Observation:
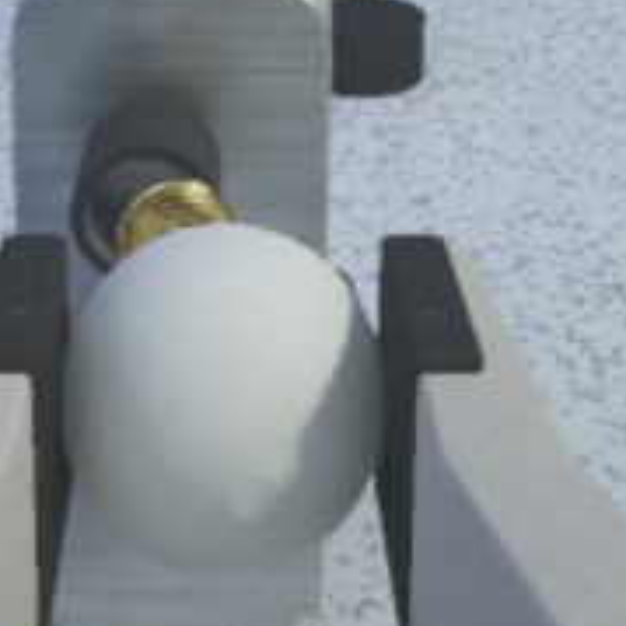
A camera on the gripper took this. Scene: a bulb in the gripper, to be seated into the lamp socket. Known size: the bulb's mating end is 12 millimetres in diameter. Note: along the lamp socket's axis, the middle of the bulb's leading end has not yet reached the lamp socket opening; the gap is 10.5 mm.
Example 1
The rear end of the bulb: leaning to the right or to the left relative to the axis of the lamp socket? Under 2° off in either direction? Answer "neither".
Right
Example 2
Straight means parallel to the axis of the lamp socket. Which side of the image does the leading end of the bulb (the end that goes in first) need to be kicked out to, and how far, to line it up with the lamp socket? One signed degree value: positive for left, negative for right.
-10°
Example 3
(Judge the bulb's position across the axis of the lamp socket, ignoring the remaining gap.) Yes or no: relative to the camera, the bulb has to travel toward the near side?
No
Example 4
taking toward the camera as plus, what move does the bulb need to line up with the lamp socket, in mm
-3.7 mm
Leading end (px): (175, 234)
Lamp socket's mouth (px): (145, 217)
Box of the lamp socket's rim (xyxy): [85, 160, 205, 272]
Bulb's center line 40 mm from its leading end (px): (254, 495)
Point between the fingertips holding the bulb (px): (223, 362)
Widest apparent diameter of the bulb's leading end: 117 px
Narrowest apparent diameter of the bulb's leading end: 105 px
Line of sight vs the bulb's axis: 28°
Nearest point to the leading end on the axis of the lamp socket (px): (139, 265)
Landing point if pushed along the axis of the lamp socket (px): (179, 187)
